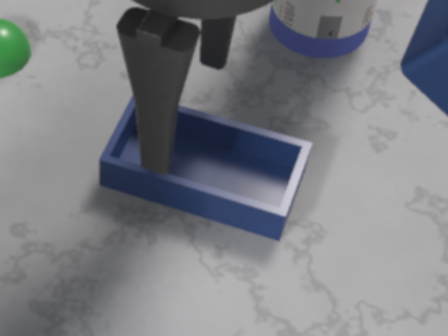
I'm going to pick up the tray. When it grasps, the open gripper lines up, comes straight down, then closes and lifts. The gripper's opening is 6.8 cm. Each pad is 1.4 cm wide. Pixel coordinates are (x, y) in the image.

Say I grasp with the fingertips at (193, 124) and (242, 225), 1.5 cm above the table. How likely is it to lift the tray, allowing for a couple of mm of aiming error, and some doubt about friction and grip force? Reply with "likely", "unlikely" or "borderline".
unlikely
